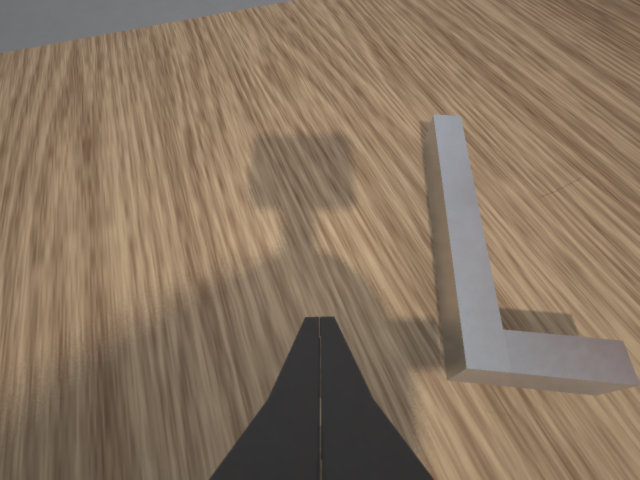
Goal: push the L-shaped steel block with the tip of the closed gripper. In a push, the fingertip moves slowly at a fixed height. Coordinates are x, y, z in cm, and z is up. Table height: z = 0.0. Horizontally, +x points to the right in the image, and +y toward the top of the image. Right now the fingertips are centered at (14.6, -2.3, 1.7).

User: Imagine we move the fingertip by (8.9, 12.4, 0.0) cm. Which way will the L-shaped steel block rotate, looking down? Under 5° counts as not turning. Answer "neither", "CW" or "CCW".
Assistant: CW

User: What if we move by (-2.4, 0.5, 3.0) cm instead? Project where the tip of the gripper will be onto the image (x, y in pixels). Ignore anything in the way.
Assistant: (244, 284)

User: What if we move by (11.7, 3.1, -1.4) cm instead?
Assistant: (570, 272)
